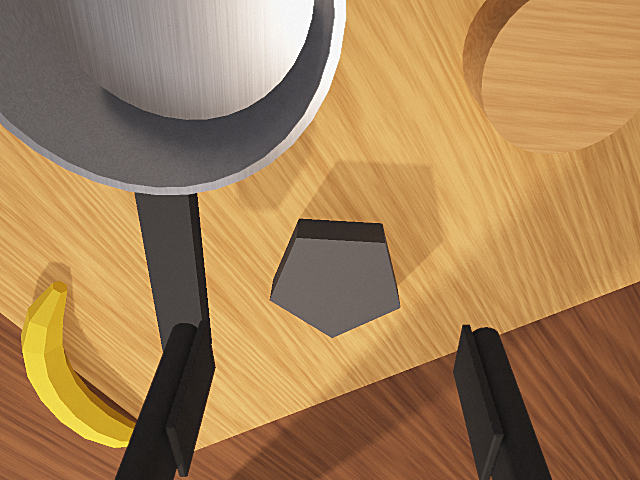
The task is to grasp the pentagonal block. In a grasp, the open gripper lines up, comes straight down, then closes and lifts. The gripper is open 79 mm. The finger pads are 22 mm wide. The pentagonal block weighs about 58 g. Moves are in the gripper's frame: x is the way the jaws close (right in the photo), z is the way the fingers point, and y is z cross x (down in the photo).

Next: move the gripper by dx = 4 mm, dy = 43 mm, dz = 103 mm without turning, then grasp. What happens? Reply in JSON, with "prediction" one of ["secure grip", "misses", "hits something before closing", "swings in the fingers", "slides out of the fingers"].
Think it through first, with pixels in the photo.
Open fingertips: (268, 260) and (415, 262)
Their height above the table: 11 mm
Way in: clear.
The fingers overlap it by 7 mm from their tips.
Width at the pads: 63 mm
Once gripped, the pads press on it about 20° from head-on.
Weight: about 58 g
Center of mass: (336, 276), 12 mm horizontally from the middle of where it's gripped
The pads can hold that.
Answer: {"prediction": "secure grip"}

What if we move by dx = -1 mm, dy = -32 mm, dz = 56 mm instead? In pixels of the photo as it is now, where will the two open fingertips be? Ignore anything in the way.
(230, 176) and (438, 177)

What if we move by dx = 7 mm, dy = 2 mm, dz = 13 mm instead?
(240, 322) and (469, 325)
